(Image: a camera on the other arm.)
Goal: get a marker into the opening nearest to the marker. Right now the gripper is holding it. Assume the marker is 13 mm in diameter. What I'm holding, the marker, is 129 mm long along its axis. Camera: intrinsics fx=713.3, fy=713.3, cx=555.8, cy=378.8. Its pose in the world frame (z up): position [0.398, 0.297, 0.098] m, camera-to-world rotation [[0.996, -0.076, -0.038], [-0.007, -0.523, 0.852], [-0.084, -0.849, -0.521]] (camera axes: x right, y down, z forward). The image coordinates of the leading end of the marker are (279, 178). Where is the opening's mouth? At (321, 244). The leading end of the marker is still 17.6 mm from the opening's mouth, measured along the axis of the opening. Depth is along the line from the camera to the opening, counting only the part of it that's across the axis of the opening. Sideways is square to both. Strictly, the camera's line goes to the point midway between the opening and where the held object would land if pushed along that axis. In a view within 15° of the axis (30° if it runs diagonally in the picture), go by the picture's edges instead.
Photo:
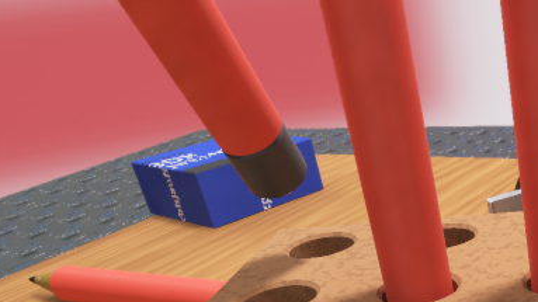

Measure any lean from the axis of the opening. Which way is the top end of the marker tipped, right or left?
It's tipped left.
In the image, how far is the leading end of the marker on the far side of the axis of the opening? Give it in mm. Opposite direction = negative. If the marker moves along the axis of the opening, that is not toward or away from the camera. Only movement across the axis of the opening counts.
-5
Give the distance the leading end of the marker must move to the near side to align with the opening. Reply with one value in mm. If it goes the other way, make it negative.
-5
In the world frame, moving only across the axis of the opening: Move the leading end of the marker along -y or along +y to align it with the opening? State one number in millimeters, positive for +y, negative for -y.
7
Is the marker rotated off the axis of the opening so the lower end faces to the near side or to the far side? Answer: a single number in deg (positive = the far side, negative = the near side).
27
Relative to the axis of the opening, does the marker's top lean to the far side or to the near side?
near side
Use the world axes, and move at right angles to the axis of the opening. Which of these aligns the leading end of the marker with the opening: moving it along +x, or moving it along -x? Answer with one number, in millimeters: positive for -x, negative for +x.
-3
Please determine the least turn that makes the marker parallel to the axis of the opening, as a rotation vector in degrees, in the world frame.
[-30, 3, 0]
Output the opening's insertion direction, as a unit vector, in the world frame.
[0.00, 0.00, -1.00]
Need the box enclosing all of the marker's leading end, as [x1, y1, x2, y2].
[254, 159, 304, 198]
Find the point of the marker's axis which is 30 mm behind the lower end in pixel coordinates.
(202, 56)
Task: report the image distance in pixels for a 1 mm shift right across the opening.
4.4
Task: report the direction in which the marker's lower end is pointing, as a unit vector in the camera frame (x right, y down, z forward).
[0.11, 0.47, 0.87]
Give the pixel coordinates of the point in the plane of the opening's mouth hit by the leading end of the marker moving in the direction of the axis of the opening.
(301, 256)
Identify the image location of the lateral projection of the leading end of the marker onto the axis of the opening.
(300, 169)
